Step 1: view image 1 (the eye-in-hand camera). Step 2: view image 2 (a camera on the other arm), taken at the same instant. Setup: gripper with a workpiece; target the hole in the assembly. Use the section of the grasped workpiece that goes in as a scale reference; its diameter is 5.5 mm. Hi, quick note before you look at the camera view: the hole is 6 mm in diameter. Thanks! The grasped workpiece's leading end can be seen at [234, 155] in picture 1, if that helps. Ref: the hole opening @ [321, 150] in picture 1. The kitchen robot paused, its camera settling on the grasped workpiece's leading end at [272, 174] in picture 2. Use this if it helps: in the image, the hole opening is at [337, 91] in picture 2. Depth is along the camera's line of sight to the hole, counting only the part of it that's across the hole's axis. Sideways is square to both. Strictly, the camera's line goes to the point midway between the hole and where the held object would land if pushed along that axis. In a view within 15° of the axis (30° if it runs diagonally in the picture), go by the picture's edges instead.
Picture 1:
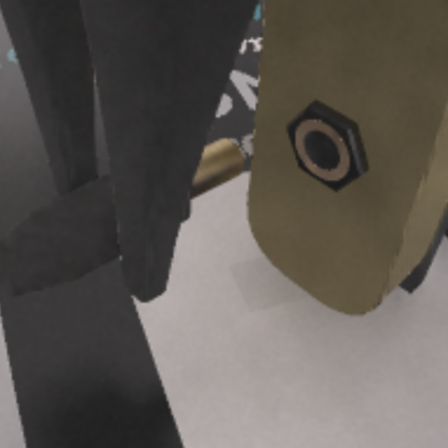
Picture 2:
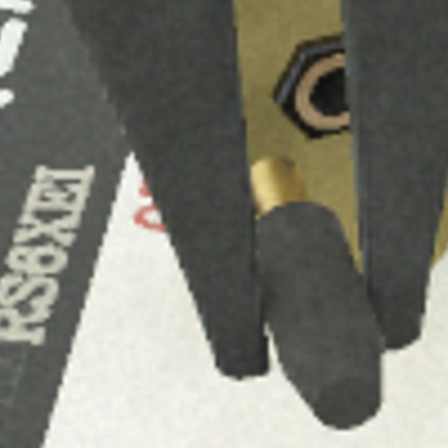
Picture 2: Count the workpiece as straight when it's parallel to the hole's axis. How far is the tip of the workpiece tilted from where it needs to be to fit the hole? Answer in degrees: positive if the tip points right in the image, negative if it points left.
+6°

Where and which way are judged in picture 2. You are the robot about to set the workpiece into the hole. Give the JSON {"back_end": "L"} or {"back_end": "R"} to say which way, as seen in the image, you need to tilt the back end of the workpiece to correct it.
{"back_end": "R"}

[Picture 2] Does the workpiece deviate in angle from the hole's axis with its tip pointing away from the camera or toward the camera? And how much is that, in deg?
4 degrees away

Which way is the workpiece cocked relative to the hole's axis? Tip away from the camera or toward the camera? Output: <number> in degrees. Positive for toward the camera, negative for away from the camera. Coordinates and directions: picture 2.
-4
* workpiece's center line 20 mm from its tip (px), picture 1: [108, 217]
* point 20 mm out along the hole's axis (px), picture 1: [215, 228]
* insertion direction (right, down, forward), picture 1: [0.73, -0.56, 0.39]
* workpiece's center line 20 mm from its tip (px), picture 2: [314, 299]
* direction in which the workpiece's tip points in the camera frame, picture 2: [-0.24, -0.68, 0.70]
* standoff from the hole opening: 0.65 cm
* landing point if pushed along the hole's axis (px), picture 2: [251, 136]
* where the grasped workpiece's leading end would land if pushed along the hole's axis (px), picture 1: [265, 134]
